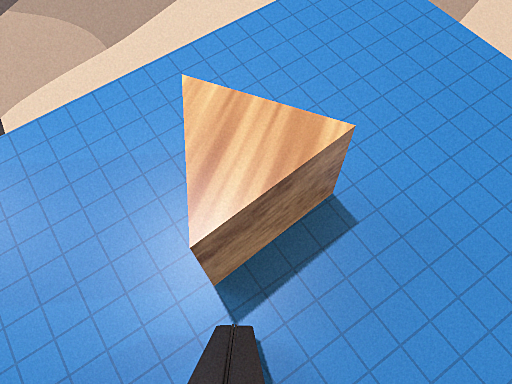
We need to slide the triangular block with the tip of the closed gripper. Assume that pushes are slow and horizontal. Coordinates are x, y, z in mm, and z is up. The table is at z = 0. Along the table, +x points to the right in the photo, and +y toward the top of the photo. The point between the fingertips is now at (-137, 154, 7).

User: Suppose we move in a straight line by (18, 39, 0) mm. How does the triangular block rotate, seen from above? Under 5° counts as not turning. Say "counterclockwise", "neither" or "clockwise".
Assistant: counterclockwise
